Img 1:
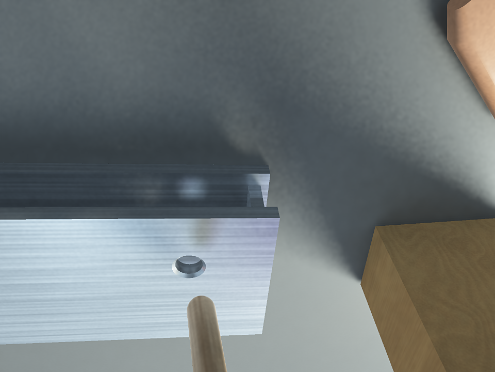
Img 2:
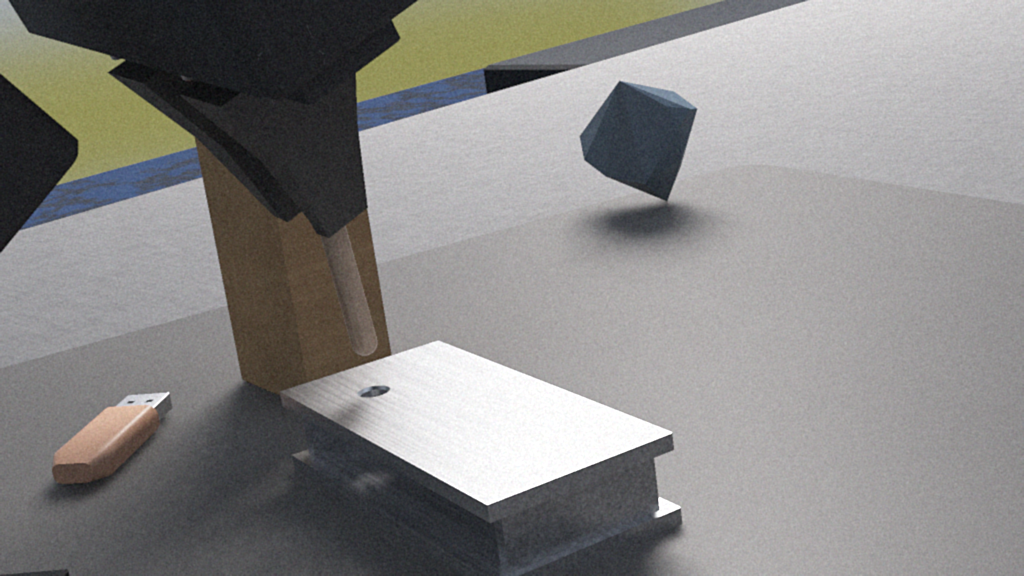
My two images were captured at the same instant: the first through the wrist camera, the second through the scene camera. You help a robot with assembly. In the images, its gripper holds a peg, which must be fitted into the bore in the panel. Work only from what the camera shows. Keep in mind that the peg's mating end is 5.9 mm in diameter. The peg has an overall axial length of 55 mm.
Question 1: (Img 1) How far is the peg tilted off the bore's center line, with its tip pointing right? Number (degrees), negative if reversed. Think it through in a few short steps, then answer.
Tip at (199, 299)
10 mm back along its center line: (205, 340)
If it were straight, that would be at (198, 342)
The difference has a component of 6.5 px right
At about 5.29 px/mm, that's 6.5 / 5.29 = 1.2 mm
Its tail end leans asin(1.2 / 10) = 7° that way, so its tip points left
So: -7
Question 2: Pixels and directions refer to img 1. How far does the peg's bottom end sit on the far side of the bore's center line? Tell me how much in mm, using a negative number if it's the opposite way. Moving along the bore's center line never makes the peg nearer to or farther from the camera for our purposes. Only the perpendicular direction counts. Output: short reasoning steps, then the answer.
Img 1: tip at (199, 299), bore at (188, 267)
Img 2: tip at (367, 354), bore at (373, 391)
Let g be the gap along the axis, d the offset away from img 1's camera, and s the offset to the right in img 1
s ≈ 2.5 mm
In img 1 it looks 6.6 mm out along the axis: 0.75 g + 0.66 d - 0.01 s = 6.6
In img 2 it looks 0.1 mm across the axis (right is positive): 0.92 d - 0.38 s = 0.1
Solving: g = 7.8 mm, d = 1.1 mm
So: 1.1
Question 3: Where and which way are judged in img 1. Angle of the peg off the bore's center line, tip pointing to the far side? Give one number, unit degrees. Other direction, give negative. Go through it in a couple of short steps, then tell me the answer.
Tip at (199, 299)
10 mm back along its center line: (205, 340)
If it were straight, that would be at (198, 342)
The difference has a component of 1.8 px to the near side
At about 2.94 px/mm, that's 1.8 / 2.94 = 0.6 mm
Its tail end leans asin(0.6 / 10) = 3° that way, so its tip points to the far side
So: 3
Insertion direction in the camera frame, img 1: [-0.09, -0.62, 0.78]
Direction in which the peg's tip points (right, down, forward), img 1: [-0.22, -0.57, 0.79]
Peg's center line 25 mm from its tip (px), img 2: (337, 247)
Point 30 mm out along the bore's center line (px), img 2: (351, 262)
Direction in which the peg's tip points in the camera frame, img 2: [0.25, 0.95, 0.20]
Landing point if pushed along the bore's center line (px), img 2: (373, 387)
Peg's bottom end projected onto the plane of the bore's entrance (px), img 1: (199, 270)
